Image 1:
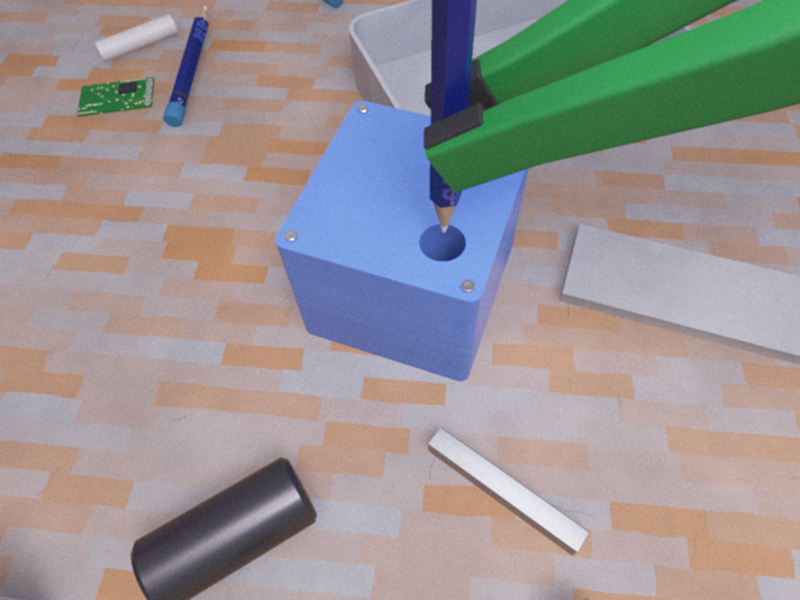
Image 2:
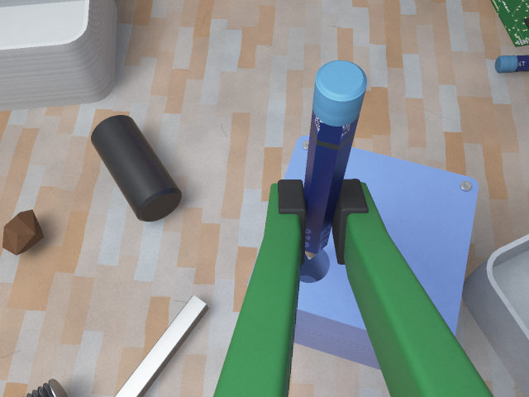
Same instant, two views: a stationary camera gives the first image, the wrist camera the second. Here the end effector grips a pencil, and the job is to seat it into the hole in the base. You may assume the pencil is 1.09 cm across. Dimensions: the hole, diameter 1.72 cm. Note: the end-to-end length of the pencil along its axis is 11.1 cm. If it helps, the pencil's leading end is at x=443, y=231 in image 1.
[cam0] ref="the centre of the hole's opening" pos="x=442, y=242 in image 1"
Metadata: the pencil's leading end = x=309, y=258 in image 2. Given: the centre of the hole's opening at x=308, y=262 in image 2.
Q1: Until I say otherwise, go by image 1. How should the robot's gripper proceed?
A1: It's lined up and straight, so push it straight in.
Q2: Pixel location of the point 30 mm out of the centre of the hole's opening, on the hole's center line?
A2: x=445, y=186
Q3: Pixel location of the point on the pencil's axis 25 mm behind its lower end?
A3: x=446, y=182
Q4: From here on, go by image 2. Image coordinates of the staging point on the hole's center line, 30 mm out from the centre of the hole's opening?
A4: x=313, y=234
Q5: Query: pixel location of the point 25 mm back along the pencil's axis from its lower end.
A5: x=313, y=234
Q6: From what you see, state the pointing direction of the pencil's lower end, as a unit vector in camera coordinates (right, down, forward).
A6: [0.01, 0.44, 0.90]
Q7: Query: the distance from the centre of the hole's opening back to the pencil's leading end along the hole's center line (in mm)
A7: 6.6
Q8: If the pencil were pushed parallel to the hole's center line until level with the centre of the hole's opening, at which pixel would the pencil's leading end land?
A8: x=308, y=263
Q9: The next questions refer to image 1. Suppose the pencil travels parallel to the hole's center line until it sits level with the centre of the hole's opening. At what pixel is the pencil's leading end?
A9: x=443, y=242
